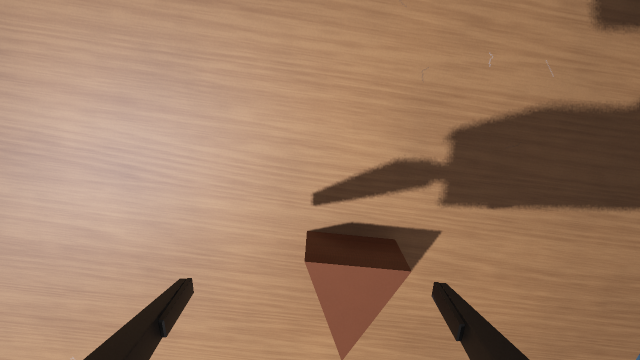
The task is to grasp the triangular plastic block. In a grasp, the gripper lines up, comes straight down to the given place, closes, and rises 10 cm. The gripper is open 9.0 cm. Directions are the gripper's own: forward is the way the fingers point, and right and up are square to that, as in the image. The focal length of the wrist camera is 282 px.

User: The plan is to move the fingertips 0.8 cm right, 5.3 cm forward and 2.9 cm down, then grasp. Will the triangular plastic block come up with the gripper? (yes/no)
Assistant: yes

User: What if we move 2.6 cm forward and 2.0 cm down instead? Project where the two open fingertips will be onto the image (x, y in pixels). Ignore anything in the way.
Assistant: [220, 284] and [405, 287]

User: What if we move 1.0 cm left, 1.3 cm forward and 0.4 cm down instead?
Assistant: [182, 271] and [395, 274]

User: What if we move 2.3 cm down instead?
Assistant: [199, 332] and [424, 335]

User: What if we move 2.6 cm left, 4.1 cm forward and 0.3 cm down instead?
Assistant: [176, 236] and [350, 239]

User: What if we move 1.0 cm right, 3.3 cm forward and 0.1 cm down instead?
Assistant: [242, 241] and [425, 245]

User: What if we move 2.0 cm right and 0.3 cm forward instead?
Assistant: [248, 281] and [480, 284]

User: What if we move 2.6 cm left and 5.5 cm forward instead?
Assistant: [187, 219] and [348, 222]
